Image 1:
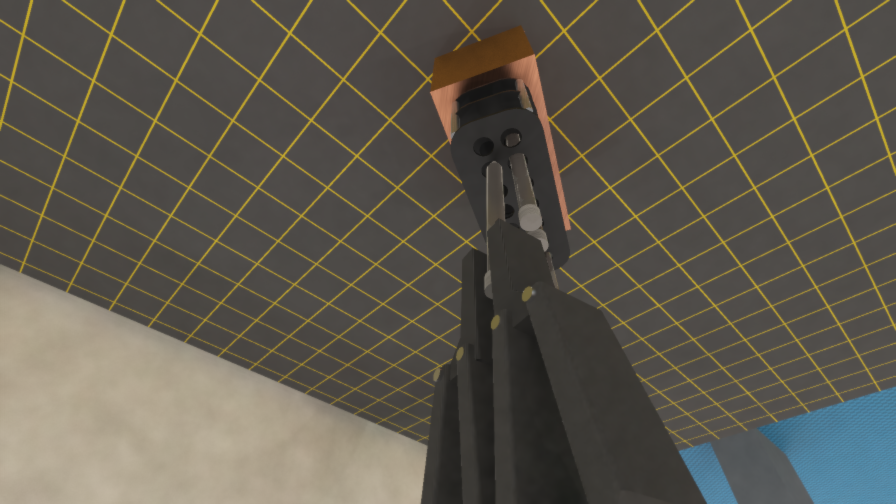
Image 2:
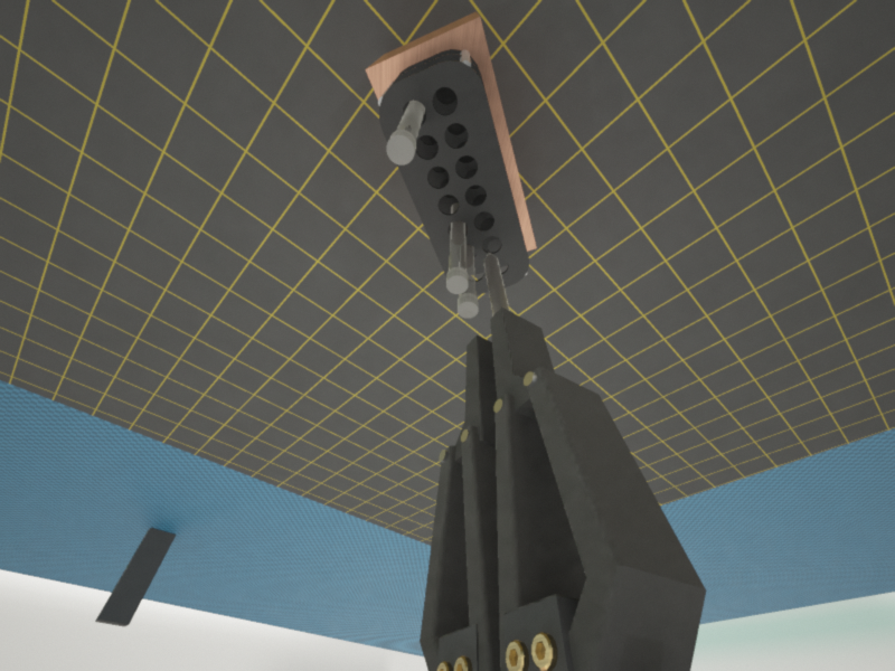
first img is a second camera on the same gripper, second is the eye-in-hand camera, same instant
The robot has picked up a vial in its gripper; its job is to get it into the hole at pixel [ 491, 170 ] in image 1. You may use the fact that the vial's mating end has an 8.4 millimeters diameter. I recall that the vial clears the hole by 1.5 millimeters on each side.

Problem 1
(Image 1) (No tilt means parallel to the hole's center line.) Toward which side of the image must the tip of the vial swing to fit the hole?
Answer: Left
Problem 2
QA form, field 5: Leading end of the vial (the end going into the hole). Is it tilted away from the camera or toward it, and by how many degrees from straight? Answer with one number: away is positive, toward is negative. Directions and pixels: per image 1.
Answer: 1.5°
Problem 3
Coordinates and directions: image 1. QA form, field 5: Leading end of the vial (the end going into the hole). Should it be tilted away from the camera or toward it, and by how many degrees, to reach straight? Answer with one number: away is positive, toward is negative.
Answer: -1.5°
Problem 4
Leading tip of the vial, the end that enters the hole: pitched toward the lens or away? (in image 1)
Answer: Away
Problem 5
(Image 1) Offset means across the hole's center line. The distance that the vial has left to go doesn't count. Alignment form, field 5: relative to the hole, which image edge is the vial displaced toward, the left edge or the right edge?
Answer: Right edge
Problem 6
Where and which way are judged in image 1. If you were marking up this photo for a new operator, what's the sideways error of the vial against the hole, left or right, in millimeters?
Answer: Right, 2 mm
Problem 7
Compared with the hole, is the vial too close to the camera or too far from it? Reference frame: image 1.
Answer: Too close
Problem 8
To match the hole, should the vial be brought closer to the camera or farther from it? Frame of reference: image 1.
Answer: Farther
